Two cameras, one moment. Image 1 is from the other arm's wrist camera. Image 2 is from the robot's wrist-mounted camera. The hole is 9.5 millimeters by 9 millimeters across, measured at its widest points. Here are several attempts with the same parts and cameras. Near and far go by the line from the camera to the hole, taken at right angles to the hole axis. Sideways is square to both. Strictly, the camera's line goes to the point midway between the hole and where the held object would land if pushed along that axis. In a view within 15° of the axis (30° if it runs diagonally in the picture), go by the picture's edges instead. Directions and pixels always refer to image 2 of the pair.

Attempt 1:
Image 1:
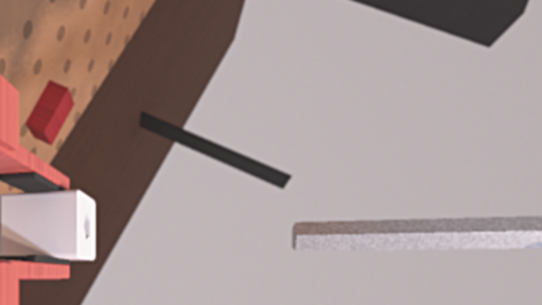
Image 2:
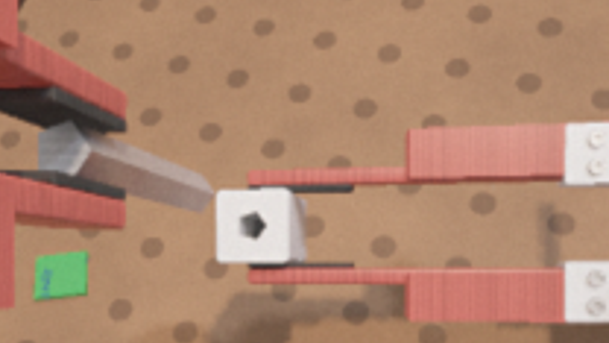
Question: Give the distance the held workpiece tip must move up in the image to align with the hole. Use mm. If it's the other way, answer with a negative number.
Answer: -4.7
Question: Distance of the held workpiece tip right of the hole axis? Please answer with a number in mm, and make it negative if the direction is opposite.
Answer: -1.7
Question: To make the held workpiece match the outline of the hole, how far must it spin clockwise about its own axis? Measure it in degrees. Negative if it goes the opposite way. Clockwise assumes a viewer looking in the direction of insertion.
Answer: -1
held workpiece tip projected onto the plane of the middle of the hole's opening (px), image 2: (246, 210)

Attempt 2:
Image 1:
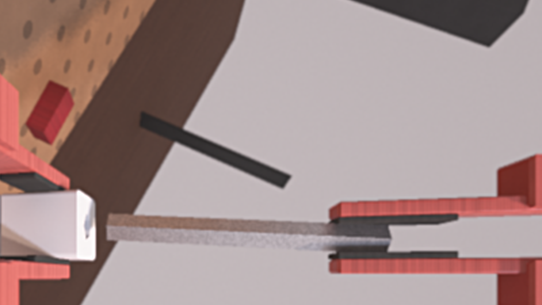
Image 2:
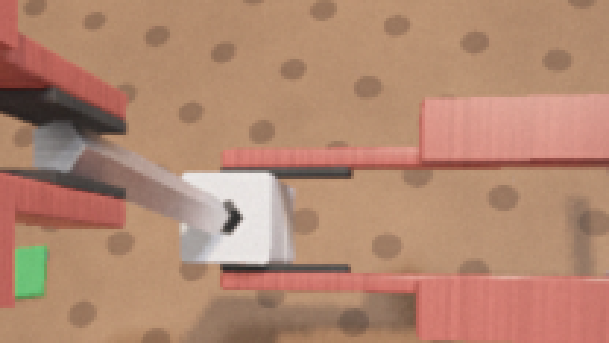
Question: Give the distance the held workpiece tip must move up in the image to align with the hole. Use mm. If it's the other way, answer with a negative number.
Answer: -0.1
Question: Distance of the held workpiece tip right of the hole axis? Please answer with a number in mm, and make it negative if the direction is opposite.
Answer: -2.0
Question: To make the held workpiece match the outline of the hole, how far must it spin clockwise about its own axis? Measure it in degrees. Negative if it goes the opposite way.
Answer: 0
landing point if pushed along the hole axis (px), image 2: (216, 217)

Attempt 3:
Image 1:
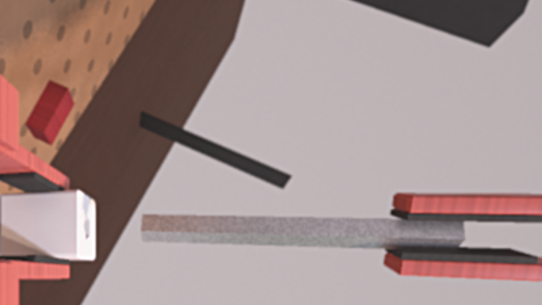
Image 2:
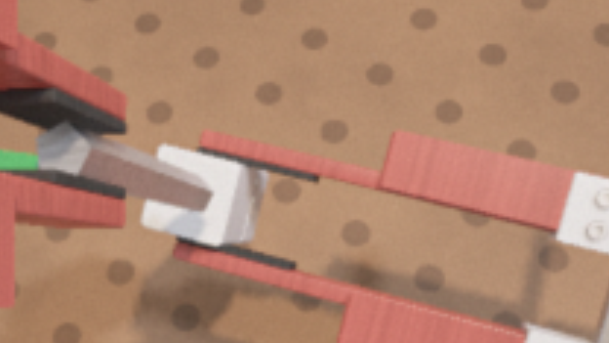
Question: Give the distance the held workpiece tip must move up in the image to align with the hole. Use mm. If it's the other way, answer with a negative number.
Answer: +0.6
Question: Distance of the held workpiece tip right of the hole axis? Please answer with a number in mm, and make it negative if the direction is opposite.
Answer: +6.9
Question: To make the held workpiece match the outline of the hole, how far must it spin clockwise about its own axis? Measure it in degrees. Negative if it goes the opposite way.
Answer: +22
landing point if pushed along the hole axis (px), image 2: (215, 197)

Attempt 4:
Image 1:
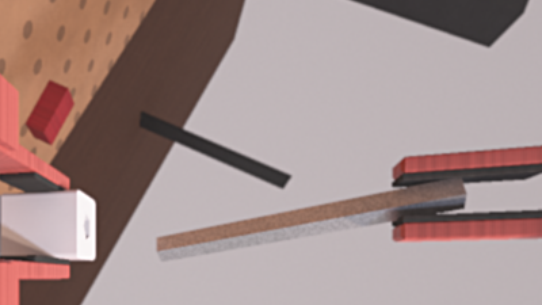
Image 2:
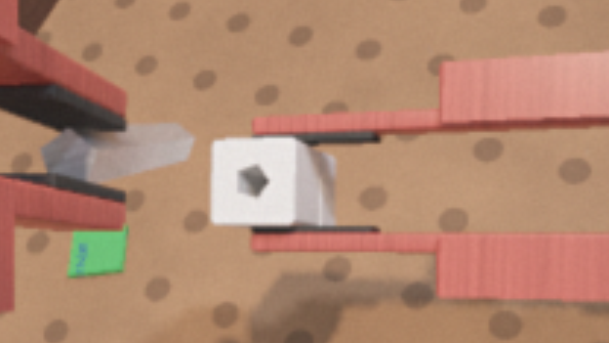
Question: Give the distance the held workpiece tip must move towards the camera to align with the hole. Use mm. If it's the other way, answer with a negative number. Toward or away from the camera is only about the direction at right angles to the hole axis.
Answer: +13.0
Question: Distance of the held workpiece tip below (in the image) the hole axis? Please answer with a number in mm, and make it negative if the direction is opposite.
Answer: -3.8
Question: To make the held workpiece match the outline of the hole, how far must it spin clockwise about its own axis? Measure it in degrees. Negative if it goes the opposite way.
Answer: +14
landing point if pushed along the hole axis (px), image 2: (211, 154)

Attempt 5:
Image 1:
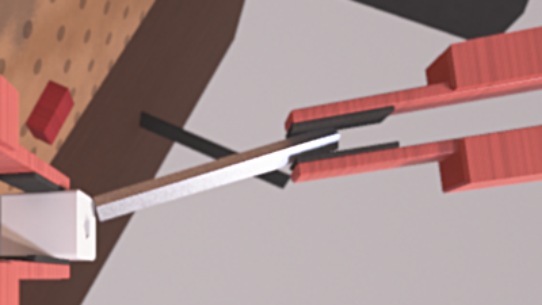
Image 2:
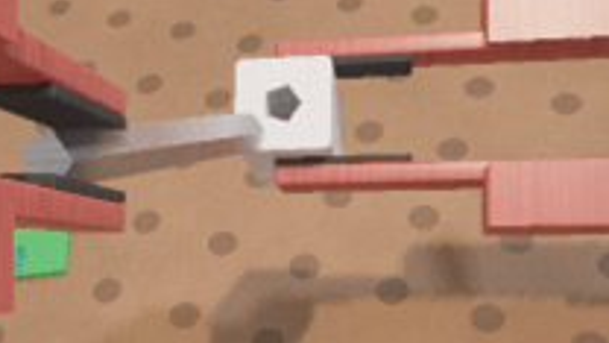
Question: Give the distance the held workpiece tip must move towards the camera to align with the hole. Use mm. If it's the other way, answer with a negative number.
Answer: -2.2
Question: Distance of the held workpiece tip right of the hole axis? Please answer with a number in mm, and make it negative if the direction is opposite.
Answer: -10.4
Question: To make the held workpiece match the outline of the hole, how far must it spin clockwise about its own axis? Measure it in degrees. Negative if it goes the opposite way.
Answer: -1
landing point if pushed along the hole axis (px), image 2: (248, 133)
